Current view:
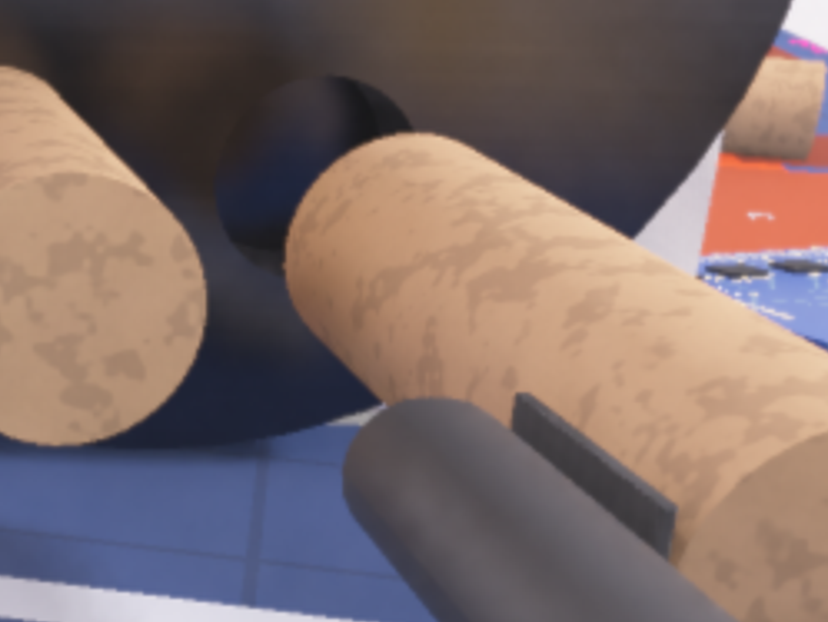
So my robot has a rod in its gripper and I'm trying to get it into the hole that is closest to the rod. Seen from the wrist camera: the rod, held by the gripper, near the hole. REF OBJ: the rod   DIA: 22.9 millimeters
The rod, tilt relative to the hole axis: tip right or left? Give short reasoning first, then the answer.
Tip at [400, 249]
50 mm back along its center line: [635, 430]
If it were straight, that would be at [613, 402]
The difference has a component of 26.9 px right
At about 13.56 px/mm, that's 26.9 / 13.56 = 2.0 mm
Its back end leans asin(2.0 / 50) = 2° that way, so its tip points left
So: left
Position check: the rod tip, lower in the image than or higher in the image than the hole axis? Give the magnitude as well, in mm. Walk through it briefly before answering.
Tip at [400, 249], hole at [318, 180]
Gap along the axis ≈ 30.5 mm
Pushed straight in, it lands at [316, 189]
Its miss has a component of 9.5 px down in the image
Scale that way ≈ 8.83 px/mm
Offset = 9.5 / 8.83 = 1.1 mm
So: lower, 1.1 mm
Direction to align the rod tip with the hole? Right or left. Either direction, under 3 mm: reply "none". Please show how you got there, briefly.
Tip at [400, 249], hole at [318, 180]
Gap along the axis ≈ 30.5 mm
Pushed straight in, it lands at [316, 189]
Its miss has a component of 0.8 px left
Scale that way ≈ 8.83 px/mm
Offset = 0.8 / 8.83 = 0.1 mm
So: none
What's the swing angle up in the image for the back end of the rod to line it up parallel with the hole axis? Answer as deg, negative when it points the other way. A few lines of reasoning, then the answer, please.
Tip at [400, 249]
50 mm back along its center line: [635, 430]
If it were straight, that would be at [613, 402]
The difference has a component of 29.1 px down in the image
At about 13.15 px/mm, that's 29.1 / 13.15 = 2.2 mm
Its back end leans asin(2.2 / 50) = 3° that way, so its tip points up in the image
So: 3
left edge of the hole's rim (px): [215, 180]
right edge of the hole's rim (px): [421, 179]
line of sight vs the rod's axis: 25°
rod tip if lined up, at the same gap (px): [402, 239]
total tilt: 3°
